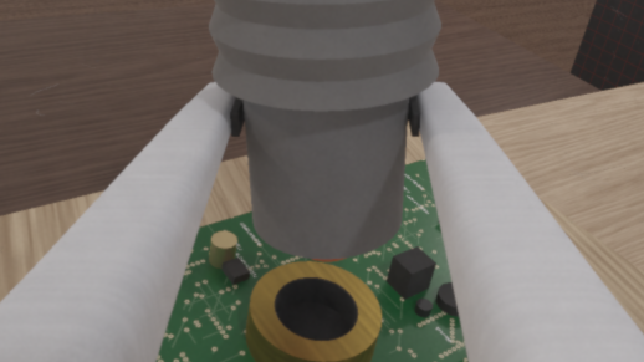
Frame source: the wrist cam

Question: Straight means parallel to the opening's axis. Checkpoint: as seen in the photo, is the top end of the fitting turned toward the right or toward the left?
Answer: left
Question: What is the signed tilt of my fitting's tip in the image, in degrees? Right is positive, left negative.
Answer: 11°
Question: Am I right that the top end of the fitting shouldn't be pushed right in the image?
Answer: No
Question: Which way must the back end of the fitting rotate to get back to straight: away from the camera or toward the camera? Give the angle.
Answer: Toward the camera, 4°
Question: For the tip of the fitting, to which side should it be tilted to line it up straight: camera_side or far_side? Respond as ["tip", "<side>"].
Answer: ["tip", "far_side"]
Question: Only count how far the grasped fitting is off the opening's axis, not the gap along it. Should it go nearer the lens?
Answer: Yes
